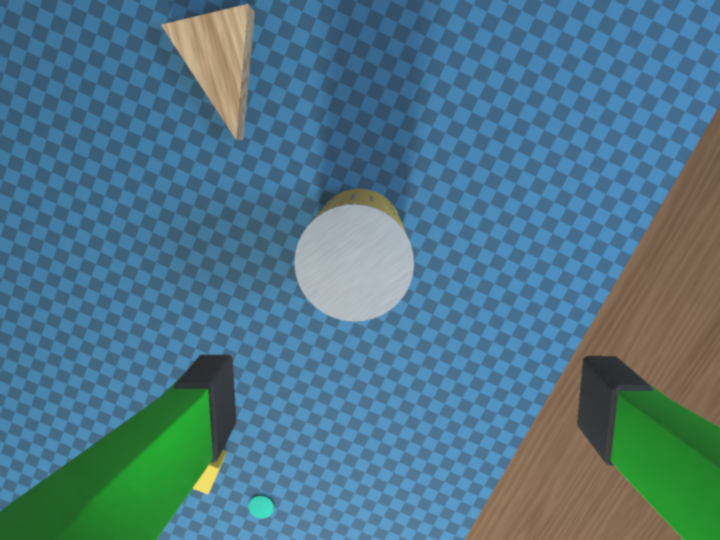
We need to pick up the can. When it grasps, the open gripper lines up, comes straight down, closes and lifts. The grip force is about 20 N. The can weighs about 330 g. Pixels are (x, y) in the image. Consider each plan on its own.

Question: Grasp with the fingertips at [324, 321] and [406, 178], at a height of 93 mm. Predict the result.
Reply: It's held firmly, and lifts cleanly.

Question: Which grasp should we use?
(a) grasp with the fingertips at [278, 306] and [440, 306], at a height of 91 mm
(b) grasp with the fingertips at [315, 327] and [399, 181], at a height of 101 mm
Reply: (b)

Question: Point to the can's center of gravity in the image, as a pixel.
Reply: [357, 245]

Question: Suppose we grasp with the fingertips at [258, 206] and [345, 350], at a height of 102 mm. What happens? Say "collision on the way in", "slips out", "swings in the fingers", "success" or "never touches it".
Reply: slips out

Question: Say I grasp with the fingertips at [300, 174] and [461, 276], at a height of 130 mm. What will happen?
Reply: The fingers miss it, and close on air.

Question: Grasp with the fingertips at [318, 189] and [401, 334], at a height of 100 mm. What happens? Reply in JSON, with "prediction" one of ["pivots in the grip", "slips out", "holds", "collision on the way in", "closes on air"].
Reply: {"prediction": "holds"}

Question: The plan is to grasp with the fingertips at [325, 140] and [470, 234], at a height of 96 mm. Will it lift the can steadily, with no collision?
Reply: No

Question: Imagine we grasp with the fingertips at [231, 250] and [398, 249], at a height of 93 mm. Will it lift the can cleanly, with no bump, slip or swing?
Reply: No.

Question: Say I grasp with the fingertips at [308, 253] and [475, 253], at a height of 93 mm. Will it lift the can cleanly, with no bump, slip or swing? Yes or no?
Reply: No

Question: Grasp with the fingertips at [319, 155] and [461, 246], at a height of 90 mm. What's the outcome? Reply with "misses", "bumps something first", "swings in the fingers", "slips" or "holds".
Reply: slips

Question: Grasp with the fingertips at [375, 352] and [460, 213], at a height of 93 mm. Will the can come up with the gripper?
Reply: No.

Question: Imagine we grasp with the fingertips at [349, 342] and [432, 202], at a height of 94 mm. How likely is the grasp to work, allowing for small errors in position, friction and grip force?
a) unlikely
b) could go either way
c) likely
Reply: b
